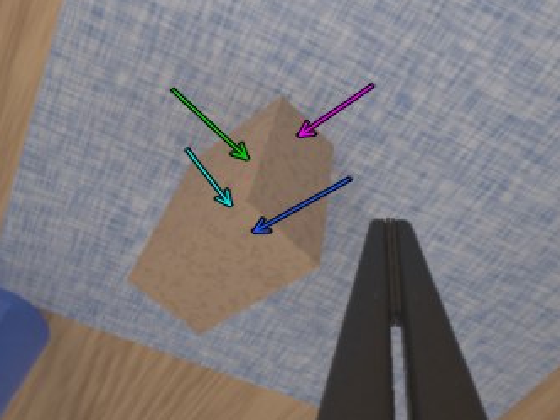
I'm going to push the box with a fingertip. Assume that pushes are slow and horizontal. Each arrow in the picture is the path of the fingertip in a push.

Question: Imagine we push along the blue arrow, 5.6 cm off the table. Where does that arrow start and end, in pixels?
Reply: From [349, 179] to [254, 231]

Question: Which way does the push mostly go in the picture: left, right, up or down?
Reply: left

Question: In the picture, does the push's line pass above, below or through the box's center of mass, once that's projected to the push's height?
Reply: Through it

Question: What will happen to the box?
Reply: It slides along with almost no turn.
